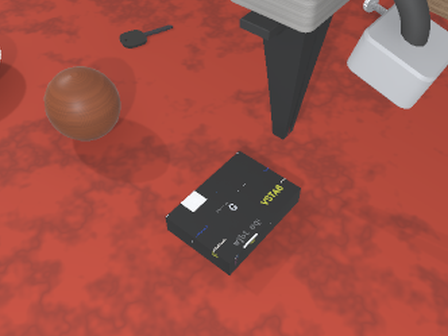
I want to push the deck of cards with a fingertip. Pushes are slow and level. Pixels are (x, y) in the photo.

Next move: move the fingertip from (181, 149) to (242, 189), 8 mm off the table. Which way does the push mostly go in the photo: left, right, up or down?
right

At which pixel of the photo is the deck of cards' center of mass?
(234, 208)

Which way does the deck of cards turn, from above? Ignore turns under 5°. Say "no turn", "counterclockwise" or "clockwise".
clockwise
